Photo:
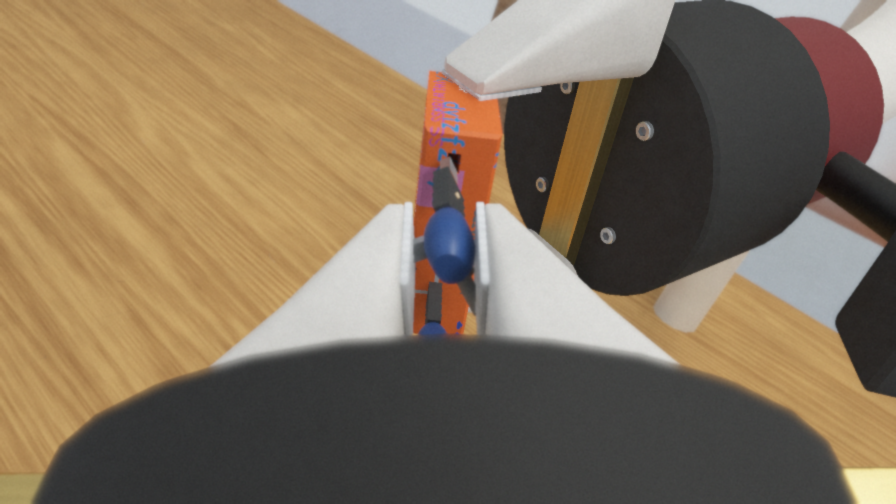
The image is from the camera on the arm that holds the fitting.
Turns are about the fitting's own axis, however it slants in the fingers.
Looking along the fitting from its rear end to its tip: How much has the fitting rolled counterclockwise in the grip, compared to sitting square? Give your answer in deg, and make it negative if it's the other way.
+23
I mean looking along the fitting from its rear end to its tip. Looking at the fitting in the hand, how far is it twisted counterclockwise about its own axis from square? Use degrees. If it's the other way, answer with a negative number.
+23
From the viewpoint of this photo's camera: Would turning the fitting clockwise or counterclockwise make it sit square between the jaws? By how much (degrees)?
Clockwise, 23 degrees
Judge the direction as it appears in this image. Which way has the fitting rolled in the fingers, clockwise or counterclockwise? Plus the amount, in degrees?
Counterclockwise, 23 degrees
